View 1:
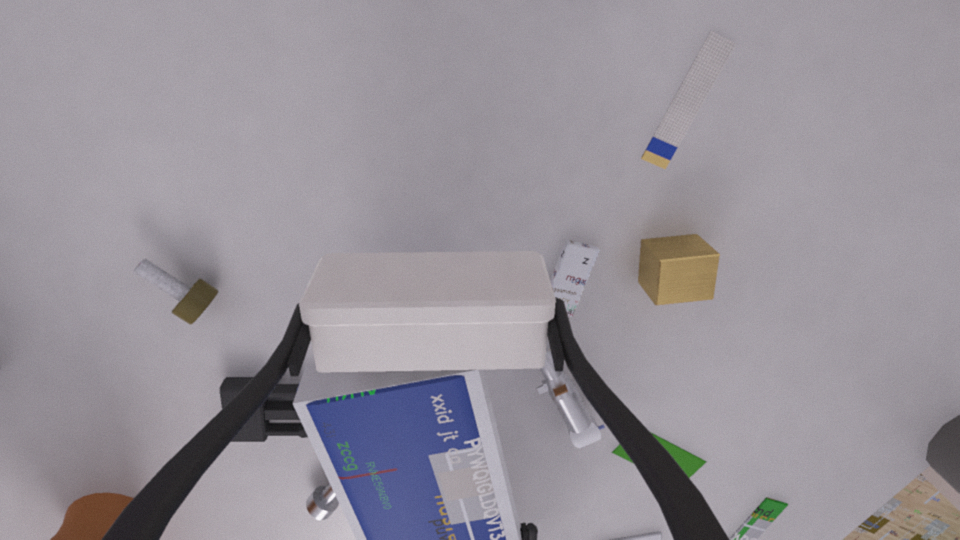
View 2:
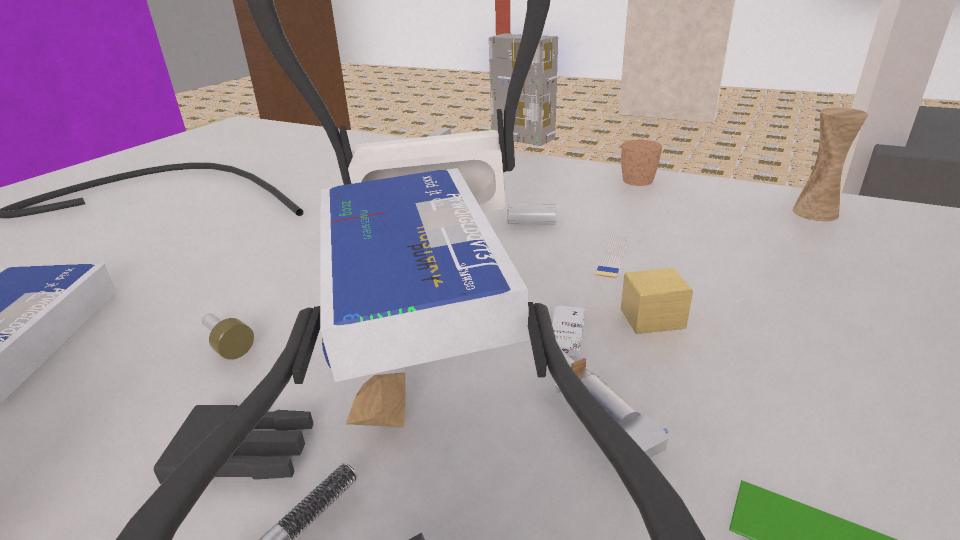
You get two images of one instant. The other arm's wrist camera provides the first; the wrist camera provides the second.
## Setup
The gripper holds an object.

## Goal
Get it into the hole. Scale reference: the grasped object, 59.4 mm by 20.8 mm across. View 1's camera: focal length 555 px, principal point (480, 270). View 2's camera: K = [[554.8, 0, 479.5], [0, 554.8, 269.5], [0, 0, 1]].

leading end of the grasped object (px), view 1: (386, 367)
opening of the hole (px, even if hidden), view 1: (433, 341)
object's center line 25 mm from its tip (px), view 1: (405, 423)
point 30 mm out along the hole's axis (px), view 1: (436, 413)
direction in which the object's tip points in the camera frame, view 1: [-0.18, -0.86, -0.48]
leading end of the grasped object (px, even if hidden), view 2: (392, 199)
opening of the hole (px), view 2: (428, 187)
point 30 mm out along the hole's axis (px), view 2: (426, 217)
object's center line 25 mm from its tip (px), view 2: (399, 224)
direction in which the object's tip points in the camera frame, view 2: [-0.24, -0.50, 0.83]
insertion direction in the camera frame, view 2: [-0.05, -0.53, 0.85]
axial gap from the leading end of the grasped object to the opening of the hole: 9.6 mm
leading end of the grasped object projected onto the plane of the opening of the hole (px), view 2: (394, 190)
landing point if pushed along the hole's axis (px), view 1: (383, 343)
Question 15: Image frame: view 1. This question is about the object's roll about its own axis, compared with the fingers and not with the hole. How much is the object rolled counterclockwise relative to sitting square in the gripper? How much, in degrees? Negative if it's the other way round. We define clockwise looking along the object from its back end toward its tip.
5
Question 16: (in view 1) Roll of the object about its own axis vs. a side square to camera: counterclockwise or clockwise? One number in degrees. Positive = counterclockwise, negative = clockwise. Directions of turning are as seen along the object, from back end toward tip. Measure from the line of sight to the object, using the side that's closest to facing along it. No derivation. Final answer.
17
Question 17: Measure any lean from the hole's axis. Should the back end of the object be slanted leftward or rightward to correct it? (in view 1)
It should be slanted leftward.
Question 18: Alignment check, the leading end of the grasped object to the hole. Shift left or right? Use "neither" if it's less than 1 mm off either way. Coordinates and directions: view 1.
right
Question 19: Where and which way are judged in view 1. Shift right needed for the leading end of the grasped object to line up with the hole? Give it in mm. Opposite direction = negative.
15.3
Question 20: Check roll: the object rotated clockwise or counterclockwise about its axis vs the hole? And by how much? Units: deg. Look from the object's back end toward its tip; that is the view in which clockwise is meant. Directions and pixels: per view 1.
1° clockwise
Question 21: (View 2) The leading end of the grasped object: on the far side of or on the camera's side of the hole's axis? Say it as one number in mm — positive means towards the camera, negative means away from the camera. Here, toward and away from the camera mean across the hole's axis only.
-3.6
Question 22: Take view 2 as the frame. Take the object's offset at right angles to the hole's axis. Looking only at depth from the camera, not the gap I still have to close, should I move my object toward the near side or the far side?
Toward the near side.
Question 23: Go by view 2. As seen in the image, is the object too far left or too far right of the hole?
Too far left
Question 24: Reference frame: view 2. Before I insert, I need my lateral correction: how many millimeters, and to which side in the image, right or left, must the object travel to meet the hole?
15.0 mm, right
